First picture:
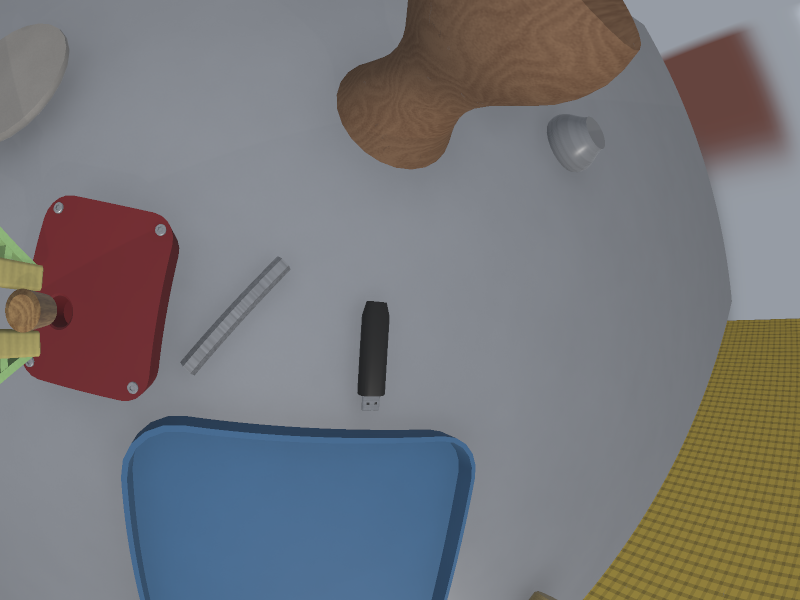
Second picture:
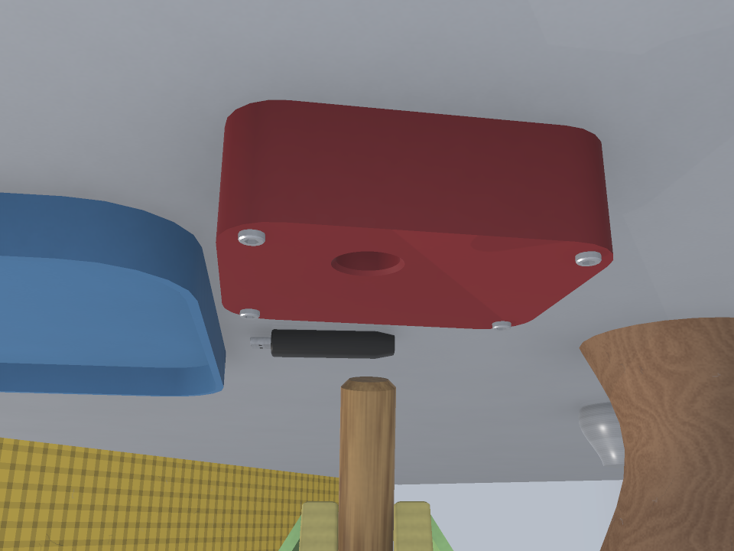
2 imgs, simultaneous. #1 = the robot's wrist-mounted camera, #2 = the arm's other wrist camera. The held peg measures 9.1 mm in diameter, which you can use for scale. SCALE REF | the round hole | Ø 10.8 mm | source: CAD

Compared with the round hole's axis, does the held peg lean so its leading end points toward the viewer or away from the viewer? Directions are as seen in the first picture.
away

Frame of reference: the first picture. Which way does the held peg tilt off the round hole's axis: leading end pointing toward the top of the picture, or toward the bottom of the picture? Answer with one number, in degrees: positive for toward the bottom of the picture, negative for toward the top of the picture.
-1

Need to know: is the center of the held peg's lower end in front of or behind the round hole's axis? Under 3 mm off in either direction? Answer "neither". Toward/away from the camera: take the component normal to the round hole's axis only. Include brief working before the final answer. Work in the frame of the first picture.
The first picture: leading end at [44, 310], round hole at [58, 311]
The second picture: leading end at [368, 379], round hole at [367, 264]
Let g be the gap along the axis, d the offset away from the first picture's camera, and s the offset downward in the first picture
s ≈ -0.2 mm
In the first picture it looks 4.9 mm out along the axis: 0.44 g + 0.9 d = 4.9
In the second picture it looks 18.9 mm out along the axis: 0.94 g - 0.33 d = 18.9
Solving: g = 18.8 mm, d = -3.7 mm
So: in front
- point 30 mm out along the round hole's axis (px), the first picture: [16, 309]
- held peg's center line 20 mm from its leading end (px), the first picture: [32, 310]
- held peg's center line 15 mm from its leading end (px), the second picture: [366, 470]
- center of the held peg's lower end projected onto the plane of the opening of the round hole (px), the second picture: [369, 271]
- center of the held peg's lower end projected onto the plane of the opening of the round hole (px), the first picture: [67, 311]
